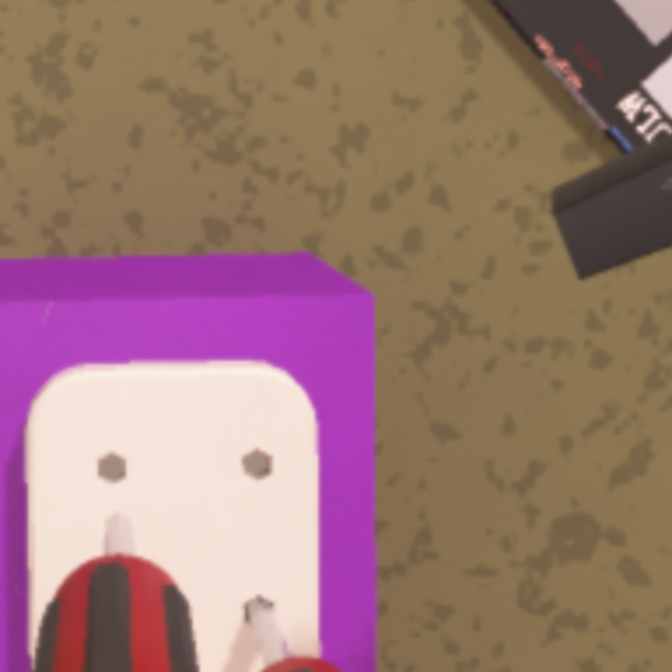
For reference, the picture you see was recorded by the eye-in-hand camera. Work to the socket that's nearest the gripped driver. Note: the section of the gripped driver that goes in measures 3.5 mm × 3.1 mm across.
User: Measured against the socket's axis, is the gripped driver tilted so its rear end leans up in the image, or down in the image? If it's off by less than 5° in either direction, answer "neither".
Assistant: neither
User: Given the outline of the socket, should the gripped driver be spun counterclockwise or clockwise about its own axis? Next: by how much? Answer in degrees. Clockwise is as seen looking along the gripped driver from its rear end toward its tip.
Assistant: Can't tell exactly from this view: probably between 23° clockwise and 7° counterclockwise. I'd look again from closer, or from another side.
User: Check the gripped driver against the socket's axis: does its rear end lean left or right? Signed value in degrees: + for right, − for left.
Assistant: -2
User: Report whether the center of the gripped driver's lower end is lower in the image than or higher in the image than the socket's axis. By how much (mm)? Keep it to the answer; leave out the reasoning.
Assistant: 2.2 mm lower
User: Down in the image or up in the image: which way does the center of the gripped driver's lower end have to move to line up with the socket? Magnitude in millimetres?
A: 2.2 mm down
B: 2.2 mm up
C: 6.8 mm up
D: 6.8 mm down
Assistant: B
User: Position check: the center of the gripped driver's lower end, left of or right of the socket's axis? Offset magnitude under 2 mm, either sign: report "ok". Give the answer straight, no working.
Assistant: ok
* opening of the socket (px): x=112, y=469
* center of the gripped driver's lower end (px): x=118, y=525
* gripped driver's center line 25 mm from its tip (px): x=118, y=572
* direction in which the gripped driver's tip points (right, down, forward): [0.00, -0.05, 1.00]
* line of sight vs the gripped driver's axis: 11°
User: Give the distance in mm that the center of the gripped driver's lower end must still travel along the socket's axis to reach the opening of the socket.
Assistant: Unclear when looking along the axis: roughly 1 to 29 mm. A look from the side would help.
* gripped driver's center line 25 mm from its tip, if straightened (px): x=127, y=578
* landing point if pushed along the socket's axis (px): x=111, y=486
